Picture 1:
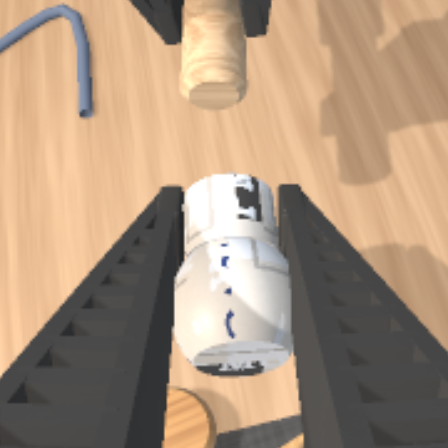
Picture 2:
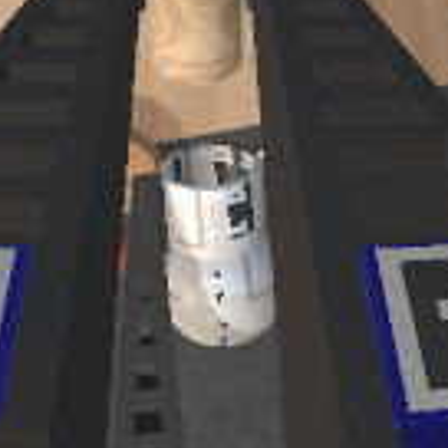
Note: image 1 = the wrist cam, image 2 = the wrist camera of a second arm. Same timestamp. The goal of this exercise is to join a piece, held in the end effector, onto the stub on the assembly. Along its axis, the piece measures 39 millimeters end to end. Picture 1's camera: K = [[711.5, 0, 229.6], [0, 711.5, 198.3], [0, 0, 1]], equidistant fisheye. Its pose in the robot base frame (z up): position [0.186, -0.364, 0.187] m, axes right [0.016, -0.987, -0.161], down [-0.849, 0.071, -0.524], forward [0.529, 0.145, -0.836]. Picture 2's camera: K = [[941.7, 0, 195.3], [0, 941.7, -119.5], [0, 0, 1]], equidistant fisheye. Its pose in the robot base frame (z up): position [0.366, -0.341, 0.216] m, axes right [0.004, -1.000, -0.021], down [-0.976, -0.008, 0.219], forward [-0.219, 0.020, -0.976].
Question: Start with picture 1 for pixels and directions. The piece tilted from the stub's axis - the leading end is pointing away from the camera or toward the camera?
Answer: away

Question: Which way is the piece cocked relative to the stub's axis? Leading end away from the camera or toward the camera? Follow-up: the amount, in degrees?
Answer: 7° away

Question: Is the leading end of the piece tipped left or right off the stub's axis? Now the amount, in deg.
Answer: 3° left

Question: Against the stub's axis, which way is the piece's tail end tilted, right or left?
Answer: right

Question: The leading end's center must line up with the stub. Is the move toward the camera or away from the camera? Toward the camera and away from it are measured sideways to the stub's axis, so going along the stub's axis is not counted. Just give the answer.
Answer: toward

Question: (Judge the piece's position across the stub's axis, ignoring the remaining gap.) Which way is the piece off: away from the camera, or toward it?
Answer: away
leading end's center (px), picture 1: (228, 199)
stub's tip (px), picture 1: (213, 96)
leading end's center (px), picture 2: (210, 164)
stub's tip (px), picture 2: (197, 70)
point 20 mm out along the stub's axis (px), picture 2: (198, 161)
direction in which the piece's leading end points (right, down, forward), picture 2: [-0.09, -0.98, -0.18]
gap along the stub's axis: 25 mm
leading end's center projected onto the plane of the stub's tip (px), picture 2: (210, 55)
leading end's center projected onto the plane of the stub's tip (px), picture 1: (227, 109)
